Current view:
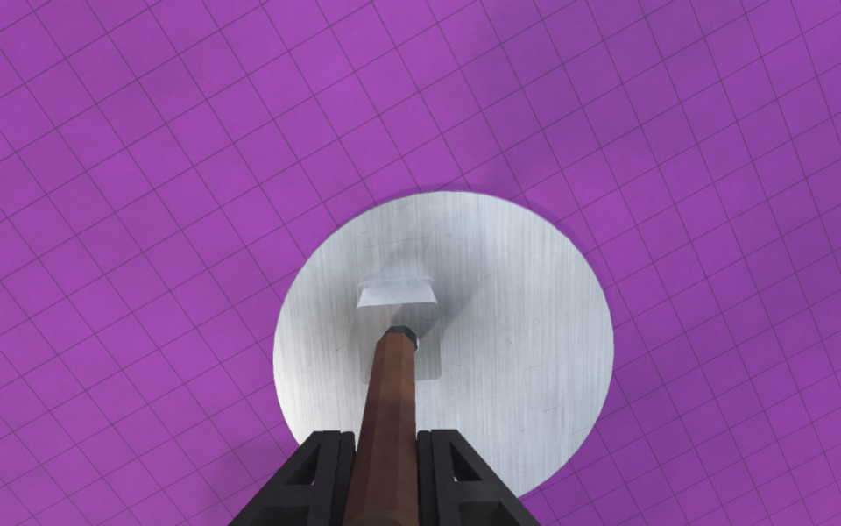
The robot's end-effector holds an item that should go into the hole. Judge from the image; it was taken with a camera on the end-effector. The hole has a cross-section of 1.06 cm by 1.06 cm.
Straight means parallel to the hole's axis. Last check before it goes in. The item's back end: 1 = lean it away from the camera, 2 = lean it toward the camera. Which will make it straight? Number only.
2
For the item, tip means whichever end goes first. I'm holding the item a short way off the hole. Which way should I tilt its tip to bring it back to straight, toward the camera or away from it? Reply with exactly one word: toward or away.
away
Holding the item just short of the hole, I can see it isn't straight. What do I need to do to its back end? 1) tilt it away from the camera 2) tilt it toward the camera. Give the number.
2
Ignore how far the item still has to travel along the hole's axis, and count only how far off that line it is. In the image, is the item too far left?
Yes
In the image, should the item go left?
No
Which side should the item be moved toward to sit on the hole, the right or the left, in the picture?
right
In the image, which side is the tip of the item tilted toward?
Right
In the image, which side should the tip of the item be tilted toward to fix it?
Left
